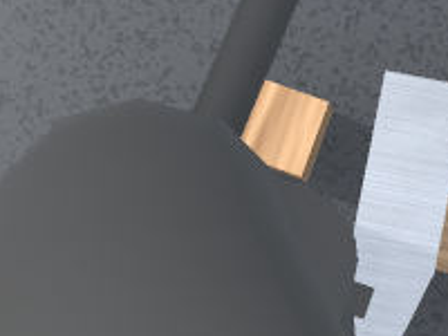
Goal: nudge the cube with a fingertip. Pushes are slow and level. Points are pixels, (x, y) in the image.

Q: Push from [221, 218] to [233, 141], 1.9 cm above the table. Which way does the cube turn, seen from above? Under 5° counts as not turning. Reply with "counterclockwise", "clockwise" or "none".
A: clockwise

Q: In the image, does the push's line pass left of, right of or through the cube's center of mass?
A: Left of it

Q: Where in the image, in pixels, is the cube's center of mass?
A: [281, 129]

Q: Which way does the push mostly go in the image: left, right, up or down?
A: up
